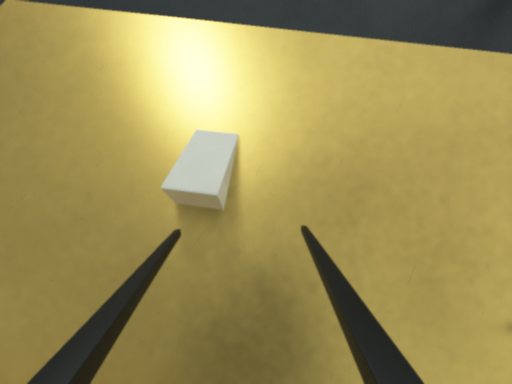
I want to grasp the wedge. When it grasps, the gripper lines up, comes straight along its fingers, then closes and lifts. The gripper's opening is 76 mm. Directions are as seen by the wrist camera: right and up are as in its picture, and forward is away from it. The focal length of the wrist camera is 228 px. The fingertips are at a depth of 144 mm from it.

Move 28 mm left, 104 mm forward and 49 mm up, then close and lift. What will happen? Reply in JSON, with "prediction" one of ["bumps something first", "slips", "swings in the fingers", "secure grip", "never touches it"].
{"prediction": "bumps something first"}
